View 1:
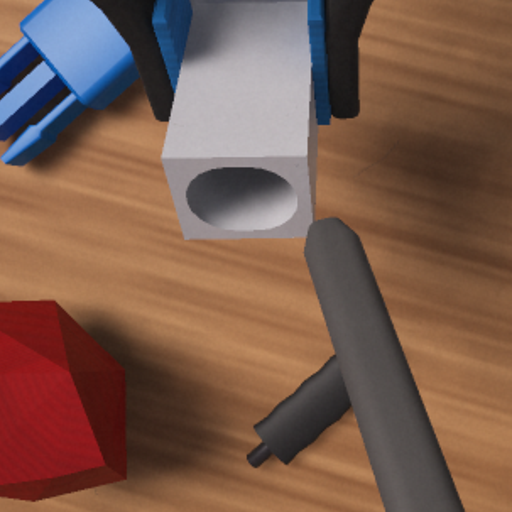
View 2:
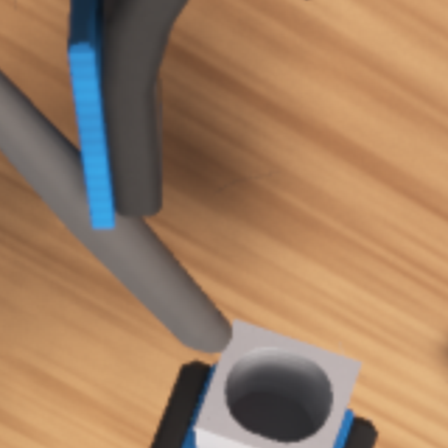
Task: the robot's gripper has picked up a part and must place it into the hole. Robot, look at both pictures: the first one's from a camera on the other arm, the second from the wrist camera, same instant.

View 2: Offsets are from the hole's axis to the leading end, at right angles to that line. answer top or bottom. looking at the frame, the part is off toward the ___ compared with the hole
top

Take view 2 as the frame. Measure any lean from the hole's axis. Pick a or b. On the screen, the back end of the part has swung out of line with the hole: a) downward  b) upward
b

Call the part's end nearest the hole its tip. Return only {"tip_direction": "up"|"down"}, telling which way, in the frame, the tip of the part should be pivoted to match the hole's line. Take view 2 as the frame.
{"tip_direction": "up"}

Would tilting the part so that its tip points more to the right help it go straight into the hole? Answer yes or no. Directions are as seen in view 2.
no

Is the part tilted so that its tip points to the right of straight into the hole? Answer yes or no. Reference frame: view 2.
yes

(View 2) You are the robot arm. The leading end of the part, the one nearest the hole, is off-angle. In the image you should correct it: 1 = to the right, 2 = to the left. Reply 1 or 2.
2

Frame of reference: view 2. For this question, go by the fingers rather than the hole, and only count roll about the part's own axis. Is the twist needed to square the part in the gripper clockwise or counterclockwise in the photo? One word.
counterclockwise

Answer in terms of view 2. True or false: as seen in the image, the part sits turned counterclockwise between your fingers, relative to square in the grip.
False

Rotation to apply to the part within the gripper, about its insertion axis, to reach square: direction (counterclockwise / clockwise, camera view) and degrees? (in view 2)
counterclockwise, 22°

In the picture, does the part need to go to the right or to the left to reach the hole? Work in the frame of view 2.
It needs to go to the right.
